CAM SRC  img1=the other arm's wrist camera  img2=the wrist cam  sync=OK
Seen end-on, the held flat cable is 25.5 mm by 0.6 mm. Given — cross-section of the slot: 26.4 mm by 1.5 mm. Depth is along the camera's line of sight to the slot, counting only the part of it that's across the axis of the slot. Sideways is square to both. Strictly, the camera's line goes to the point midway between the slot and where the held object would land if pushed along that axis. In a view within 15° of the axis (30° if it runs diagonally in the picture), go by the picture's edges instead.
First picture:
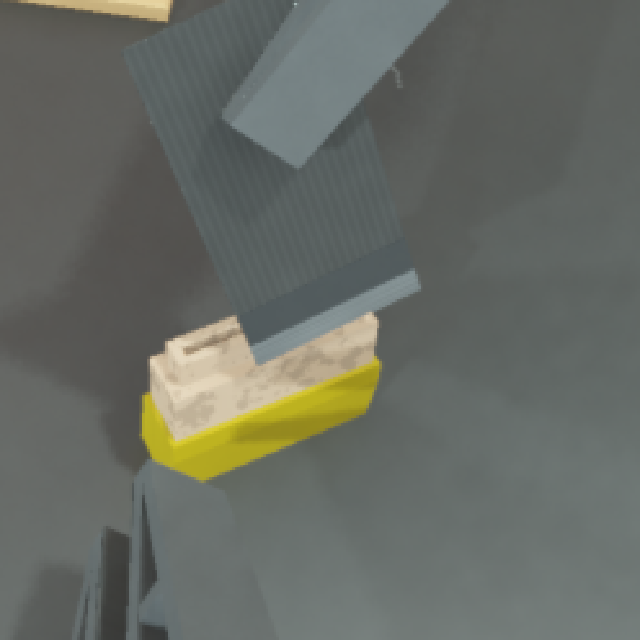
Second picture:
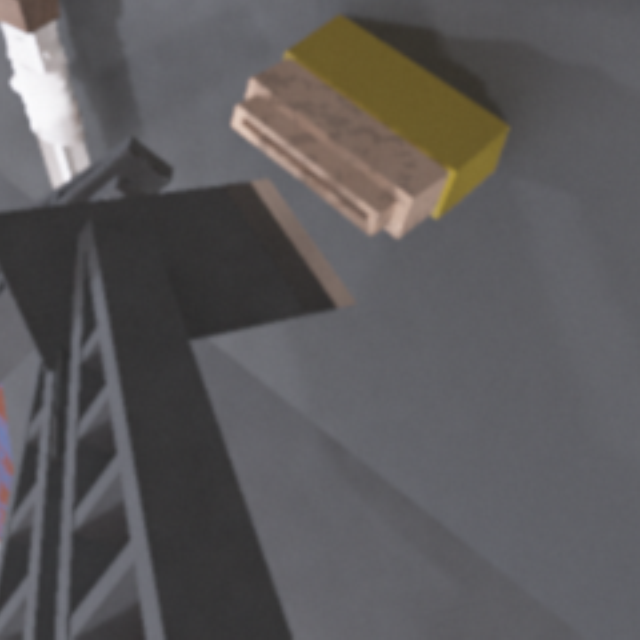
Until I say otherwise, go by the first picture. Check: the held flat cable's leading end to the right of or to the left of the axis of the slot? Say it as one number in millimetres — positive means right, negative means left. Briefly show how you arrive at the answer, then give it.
Leading end at [338, 326], slot at [265, 318]
Gap along the axis ≈ 3.4 mm
Pushed straight in, it lands at [336, 341]
Its miss has a component of 72.6 px right
Scale that way ≈ 6.97 px/mm
Offset = 72.6 / 6.97 = 10.4 mm
So: 10.4
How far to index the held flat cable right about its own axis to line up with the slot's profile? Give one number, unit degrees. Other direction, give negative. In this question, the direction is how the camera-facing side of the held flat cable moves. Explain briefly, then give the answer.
Across its leading end, its midline runs from [259, 364] to [416, 289]
Matched to the slot, that would run from [263, 370] to [411, 283]
So it's rolled about 7° left
So: 7
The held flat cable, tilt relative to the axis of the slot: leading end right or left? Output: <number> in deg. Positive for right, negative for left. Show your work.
Leading end at [338, 326]
50 mm back along its center line: [232, 35]
If it were straight, that would be at [369, 45]
The difference has a component of 138.9 px left
At about 8.73 px/mm, that's 138.9 / 8.73 = 15.9 mm
Its tail end leans asin(15.9 / 50) = 19° that way, so its leading end points right
So: 19
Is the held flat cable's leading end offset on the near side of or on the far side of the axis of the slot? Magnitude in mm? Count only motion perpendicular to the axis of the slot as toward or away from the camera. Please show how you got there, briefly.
The first picture: leading end at [338, 326], slot at [265, 318]
The second picture: leading end at [309, 239], slot at [301, 167]
Let g be the gap along the axis, d the offset away from the first picture's camera, and s the offset to the right in the first picture
s ≈ 10.4 mm
In the first picture it looks -0.6 mm out along the axis: 0.64 g + 0.77 d - 0.03 s = -0.6
In the second picture it looks 5.1 mm out along the axis: 0.77 g - 0.64 d + 0.05 s = 5.1
Solving: g = 3.3 mm, d = -3.1 mm
So: Near side, 3.1 mm
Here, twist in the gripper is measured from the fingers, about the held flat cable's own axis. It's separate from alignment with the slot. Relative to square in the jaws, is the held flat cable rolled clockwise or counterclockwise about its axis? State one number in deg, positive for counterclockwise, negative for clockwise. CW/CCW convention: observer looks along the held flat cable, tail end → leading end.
-4
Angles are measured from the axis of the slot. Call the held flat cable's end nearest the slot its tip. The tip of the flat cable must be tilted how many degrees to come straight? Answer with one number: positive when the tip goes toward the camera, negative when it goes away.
-5°
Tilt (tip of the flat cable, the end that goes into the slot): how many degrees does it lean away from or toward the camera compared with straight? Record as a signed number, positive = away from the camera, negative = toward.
-5°
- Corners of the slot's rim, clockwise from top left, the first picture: [181, 346], [341, 285], [347, 291], [186, 353]
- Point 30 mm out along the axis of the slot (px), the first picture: [272, 170]
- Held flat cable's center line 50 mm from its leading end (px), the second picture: [36, 284]
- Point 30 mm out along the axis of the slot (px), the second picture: [165, 252]
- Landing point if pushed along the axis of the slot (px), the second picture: [323, 230]
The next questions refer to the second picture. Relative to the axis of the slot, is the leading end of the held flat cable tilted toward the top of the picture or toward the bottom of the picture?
Down
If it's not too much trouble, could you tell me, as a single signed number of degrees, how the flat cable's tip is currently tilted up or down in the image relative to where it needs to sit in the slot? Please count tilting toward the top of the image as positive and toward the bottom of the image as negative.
-18°
